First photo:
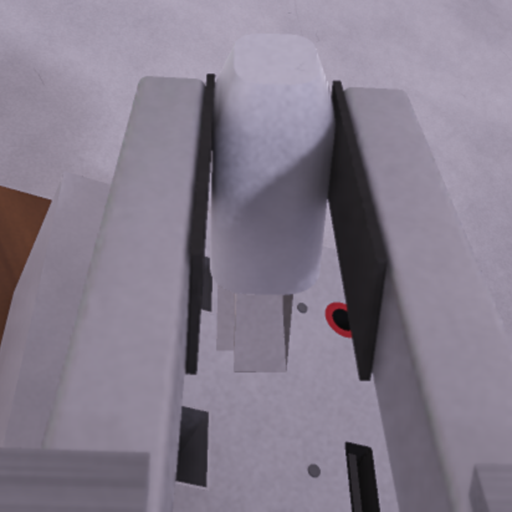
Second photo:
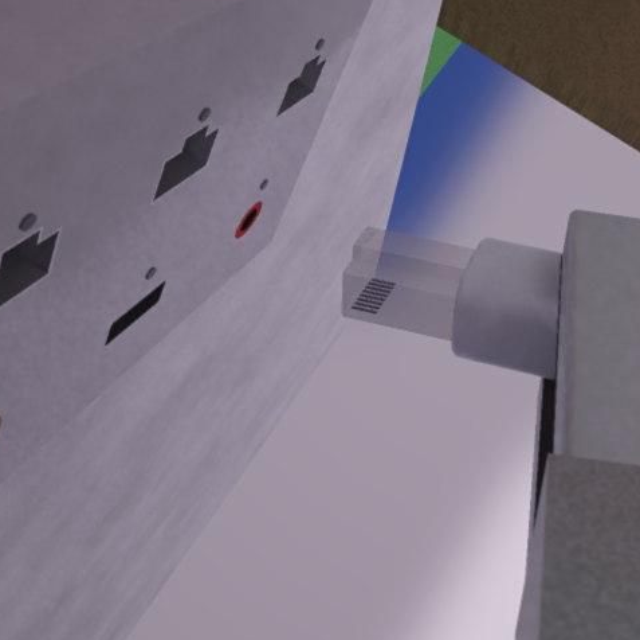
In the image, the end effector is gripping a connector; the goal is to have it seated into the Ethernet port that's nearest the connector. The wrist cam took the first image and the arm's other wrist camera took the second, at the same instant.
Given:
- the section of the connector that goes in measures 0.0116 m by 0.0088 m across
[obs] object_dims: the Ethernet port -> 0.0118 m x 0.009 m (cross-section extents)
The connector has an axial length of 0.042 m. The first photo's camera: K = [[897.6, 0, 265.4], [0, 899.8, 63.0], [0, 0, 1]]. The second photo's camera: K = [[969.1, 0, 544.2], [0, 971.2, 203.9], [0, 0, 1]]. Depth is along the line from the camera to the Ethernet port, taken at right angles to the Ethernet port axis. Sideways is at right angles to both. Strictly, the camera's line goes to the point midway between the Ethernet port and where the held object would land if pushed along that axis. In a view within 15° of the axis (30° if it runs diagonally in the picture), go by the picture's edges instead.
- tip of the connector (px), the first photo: [258, 337]
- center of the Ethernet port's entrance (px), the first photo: [186, 443]
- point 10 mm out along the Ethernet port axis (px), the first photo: [211, 406]
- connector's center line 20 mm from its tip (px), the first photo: [266, 220]
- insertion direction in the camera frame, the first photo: [-0.40, 0.74, 0.53]
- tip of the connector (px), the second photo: [358, 271]
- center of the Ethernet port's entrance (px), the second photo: [186, 163]
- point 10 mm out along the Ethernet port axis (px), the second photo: [250, 203]
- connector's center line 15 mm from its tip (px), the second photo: [468, 295]
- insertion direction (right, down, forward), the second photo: [-0.85, -0.53, 0.01]
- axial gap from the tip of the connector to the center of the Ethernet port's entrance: 26.7 mm
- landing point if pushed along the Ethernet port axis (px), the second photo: [186, 163]
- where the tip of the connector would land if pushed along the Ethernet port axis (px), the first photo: [185, 443]

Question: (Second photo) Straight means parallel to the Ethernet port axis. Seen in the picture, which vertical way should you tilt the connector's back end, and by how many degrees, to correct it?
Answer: Down, 19°

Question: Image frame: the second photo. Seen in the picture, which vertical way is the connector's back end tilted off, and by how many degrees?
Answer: Up, 19°

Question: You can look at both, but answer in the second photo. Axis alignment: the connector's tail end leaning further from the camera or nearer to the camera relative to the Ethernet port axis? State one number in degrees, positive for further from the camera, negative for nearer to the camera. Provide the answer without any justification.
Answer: -11

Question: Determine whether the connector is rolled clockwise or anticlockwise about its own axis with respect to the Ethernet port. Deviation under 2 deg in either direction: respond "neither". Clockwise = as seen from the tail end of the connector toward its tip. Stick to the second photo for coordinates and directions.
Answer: neither
